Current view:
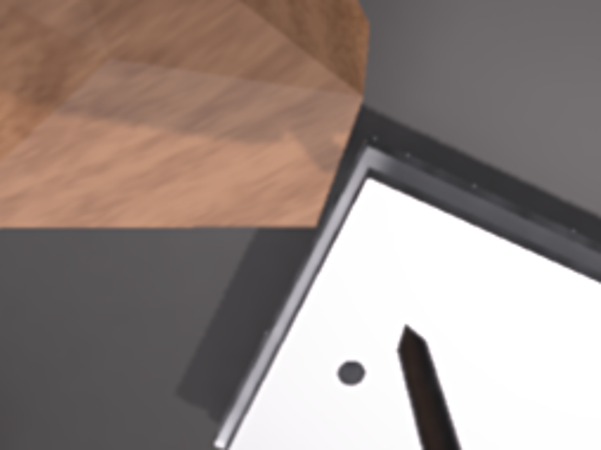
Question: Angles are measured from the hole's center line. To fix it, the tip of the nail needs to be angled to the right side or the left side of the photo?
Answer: It needs to be angled to the right side.
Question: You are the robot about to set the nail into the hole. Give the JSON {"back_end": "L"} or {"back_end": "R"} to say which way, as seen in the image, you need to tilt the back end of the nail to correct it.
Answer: {"back_end": "L"}
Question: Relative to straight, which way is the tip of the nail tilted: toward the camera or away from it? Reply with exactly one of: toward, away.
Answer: toward
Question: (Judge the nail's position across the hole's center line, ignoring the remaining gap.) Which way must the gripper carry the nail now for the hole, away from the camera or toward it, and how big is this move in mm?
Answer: Away from the camera, 30 mm.
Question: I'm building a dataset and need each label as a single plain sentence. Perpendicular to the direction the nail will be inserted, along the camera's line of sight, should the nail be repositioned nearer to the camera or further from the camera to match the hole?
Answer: It should be repositioned further from the camera.
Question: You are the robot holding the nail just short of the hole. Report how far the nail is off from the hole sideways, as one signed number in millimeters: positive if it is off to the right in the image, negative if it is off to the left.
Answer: +9 mm
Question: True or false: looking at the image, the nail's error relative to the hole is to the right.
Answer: True
